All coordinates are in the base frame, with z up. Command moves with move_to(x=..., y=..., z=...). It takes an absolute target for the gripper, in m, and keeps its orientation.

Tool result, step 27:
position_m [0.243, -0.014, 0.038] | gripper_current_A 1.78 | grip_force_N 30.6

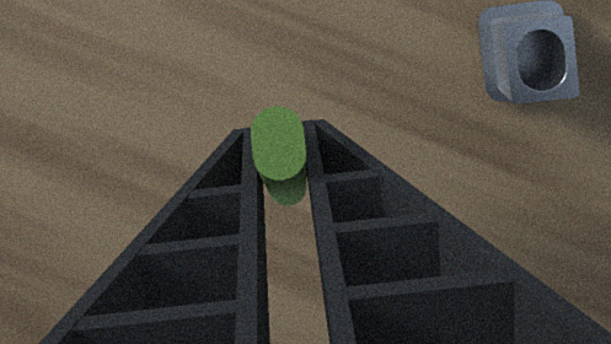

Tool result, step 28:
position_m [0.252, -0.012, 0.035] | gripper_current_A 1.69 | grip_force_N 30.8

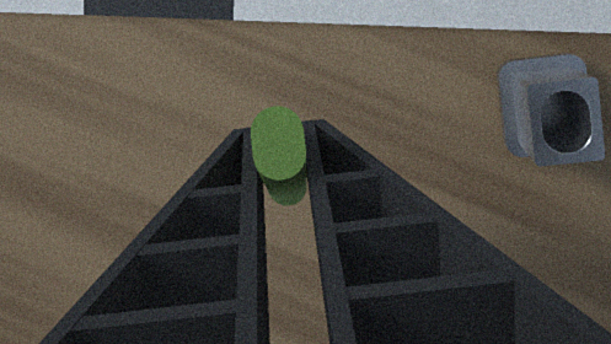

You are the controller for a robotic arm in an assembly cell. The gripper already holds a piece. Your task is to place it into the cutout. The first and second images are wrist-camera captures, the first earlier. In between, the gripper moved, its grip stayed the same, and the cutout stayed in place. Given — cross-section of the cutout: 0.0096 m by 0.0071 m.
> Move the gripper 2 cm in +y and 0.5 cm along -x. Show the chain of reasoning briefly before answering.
Now at [0.252, -0.012, 0.035]
Move by [-0.005, 0.020, 0.000]
x: 0.252 - 0.005 = 0.247
y: -0.012 + 0.020 = 0.008
z: 0.035 + 0.000 = 0.035
Answer: move_to(x=0.247, y=0.008, z=0.035)

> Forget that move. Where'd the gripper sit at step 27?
[0.243, -0.014, 0.038]
